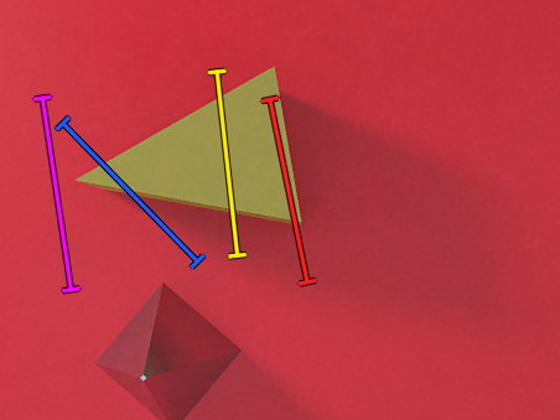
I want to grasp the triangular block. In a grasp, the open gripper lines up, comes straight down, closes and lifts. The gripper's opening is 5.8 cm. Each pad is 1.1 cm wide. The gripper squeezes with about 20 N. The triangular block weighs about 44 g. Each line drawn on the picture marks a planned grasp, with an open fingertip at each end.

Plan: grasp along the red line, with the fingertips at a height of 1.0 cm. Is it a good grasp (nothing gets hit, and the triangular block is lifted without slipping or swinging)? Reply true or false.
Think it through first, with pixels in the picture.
Open fingertips: [270, 99] and [307, 282]
Way in: a finger hits the triangular block at [274, 66].
Answer: false
